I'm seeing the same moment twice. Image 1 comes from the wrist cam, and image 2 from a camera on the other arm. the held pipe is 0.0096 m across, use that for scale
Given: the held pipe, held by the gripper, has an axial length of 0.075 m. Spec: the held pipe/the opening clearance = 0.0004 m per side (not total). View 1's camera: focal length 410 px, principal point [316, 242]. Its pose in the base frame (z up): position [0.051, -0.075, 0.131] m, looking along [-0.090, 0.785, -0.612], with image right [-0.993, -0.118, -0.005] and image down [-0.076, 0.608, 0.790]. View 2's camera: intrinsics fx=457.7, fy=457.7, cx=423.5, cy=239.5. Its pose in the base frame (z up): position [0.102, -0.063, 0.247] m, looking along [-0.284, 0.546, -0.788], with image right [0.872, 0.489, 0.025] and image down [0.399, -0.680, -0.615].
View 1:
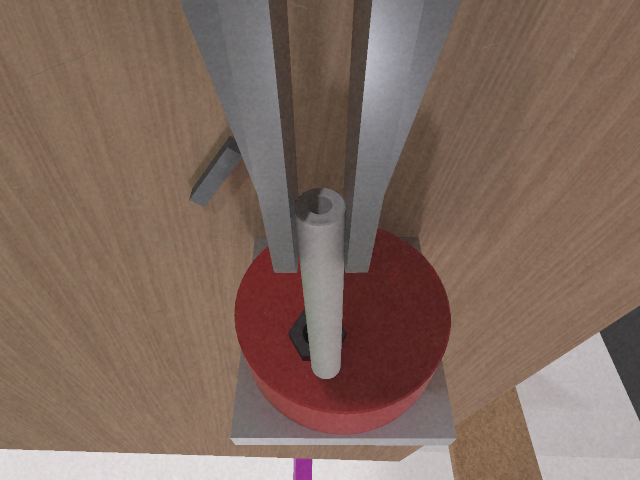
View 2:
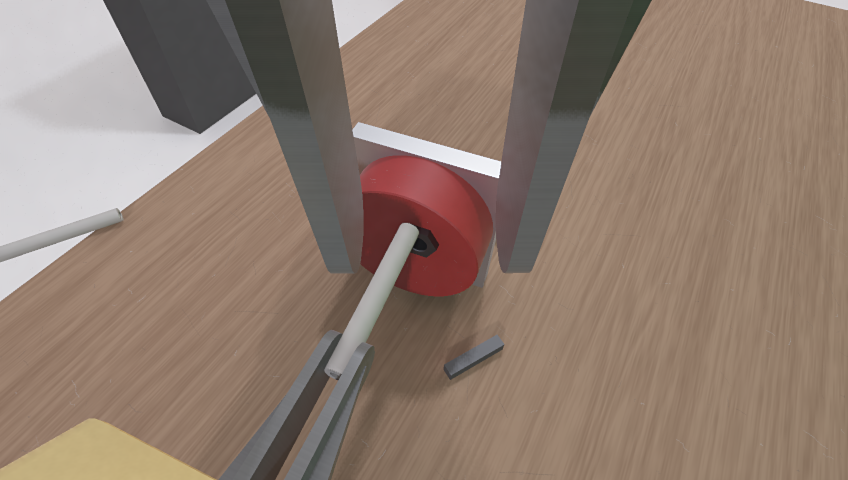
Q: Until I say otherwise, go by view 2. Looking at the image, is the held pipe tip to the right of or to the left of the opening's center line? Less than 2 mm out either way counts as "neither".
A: left
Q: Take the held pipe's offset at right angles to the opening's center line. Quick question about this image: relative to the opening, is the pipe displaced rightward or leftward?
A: It's displaced leftward.
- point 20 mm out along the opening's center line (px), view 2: [401, 275]
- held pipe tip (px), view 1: [326, 364]
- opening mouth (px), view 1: [317, 331]
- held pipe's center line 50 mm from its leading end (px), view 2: [364, 319]
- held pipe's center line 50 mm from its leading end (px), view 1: [322, 280]
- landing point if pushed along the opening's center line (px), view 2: [411, 225]
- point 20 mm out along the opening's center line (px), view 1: [316, 303]
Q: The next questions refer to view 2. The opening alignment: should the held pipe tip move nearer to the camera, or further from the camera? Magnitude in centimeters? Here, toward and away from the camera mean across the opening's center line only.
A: further, 1.16 cm
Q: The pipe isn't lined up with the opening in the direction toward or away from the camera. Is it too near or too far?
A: Too near
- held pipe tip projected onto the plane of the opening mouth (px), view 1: [326, 367]
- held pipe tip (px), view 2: [409, 230]
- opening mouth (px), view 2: [417, 244]
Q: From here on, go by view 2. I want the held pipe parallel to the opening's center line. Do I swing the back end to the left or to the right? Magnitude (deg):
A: left, 1.1°
